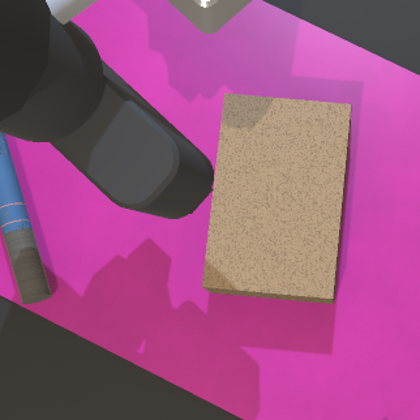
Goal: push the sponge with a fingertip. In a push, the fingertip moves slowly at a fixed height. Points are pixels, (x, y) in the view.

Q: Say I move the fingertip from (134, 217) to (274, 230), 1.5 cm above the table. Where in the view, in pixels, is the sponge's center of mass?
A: (280, 200)

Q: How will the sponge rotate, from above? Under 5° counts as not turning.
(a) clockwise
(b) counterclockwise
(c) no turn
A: b
